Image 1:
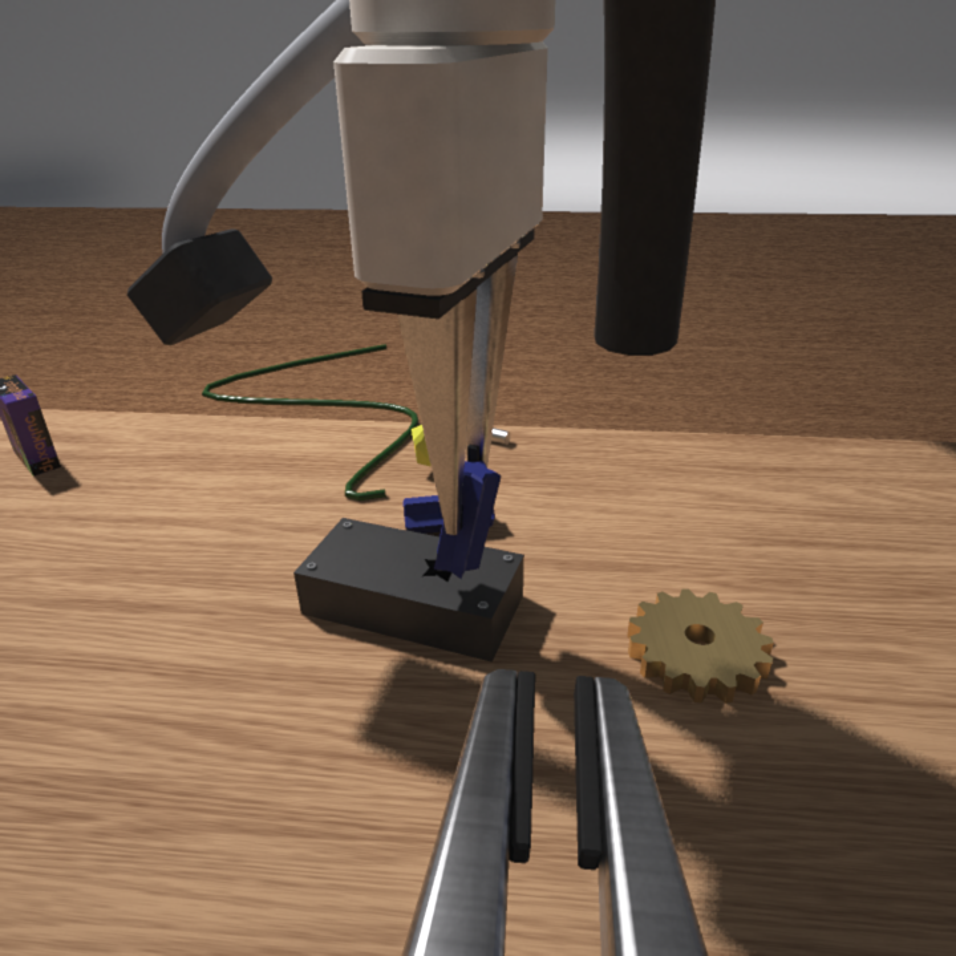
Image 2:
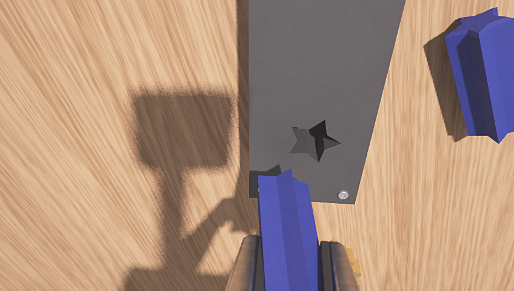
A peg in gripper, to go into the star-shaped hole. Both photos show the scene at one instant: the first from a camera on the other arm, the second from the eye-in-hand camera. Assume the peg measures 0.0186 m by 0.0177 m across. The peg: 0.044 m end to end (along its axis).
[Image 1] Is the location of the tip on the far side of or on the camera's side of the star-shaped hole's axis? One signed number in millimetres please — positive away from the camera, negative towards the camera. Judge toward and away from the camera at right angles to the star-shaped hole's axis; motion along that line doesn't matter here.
-14.0
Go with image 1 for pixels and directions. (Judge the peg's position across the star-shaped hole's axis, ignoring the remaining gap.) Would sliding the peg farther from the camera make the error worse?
No
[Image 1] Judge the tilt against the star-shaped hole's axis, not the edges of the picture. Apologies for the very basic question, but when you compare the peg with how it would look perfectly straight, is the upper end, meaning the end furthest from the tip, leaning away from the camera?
Yes
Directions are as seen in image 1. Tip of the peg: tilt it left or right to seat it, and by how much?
Right by 12°
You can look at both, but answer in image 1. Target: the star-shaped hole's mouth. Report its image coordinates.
(442, 567)
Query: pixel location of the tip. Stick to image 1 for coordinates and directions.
(454, 566)
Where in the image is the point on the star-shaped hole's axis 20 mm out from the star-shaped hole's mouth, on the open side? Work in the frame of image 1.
(440, 529)
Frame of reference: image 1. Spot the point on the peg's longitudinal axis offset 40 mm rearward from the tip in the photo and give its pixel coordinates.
(474, 478)
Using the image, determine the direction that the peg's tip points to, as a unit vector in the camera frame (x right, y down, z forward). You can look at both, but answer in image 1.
[-0.20, 0.87, 0.46]
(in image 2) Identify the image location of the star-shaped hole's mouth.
(312, 141)
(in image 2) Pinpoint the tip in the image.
(279, 183)
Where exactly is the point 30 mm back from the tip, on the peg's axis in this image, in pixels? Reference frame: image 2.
(289, 265)
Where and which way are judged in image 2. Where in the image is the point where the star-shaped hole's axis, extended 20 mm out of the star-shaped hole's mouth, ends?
(315, 179)
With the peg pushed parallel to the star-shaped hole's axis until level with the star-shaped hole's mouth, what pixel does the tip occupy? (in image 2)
(280, 162)
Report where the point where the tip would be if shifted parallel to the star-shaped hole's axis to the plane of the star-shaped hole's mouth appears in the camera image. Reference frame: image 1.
(455, 588)
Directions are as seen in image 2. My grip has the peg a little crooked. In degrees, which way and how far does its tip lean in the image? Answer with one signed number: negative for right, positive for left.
7°
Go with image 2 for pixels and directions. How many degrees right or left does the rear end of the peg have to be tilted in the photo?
7° left.
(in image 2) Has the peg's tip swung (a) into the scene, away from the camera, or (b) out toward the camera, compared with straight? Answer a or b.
b
